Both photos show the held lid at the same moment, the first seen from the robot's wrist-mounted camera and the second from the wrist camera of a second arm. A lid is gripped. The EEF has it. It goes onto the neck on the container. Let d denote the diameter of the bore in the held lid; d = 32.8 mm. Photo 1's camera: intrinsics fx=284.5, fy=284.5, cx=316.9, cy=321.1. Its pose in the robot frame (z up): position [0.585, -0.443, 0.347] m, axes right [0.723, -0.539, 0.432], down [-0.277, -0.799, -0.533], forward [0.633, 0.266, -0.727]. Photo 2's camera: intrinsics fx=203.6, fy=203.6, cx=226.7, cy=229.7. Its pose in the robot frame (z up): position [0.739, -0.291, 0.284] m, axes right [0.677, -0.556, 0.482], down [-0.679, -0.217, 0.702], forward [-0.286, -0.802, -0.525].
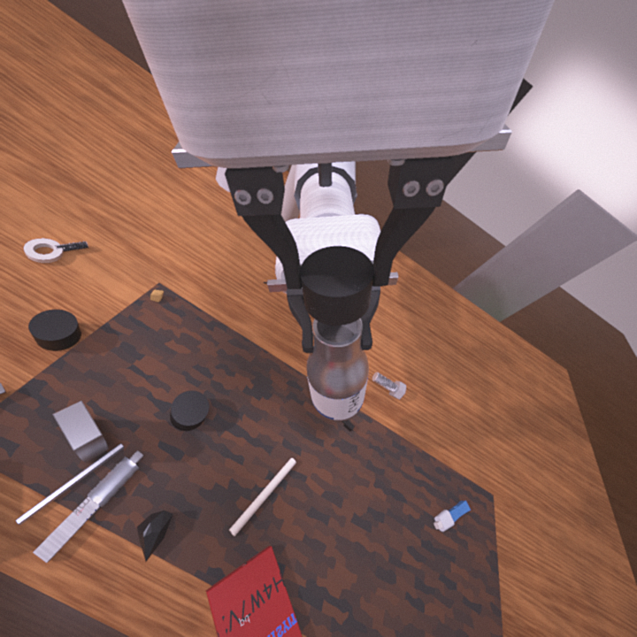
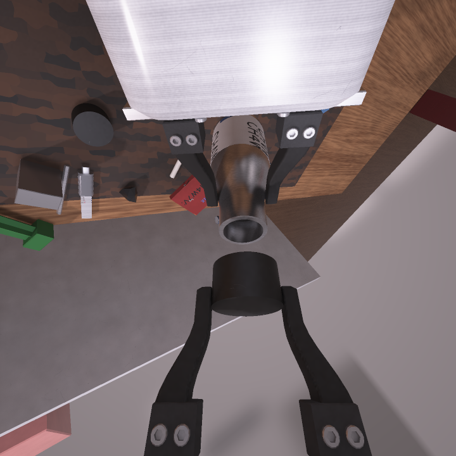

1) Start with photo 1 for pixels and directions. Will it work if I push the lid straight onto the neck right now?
Yes. It's lined up and straight, so guide it straight on.
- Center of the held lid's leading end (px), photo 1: (336, 299)
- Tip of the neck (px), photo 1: (337, 325)
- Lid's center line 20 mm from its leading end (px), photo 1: (336, 273)
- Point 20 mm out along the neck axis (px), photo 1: (337, 304)
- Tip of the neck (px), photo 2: (243, 232)
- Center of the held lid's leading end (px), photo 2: (244, 267)
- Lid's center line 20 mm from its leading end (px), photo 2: (246, 302)
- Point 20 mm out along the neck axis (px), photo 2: (244, 259)
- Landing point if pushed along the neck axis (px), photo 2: (242, 232)
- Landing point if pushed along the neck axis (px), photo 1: (337, 325)

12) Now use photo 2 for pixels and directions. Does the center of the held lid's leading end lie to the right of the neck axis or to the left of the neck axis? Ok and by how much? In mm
Left, 0.1 mm
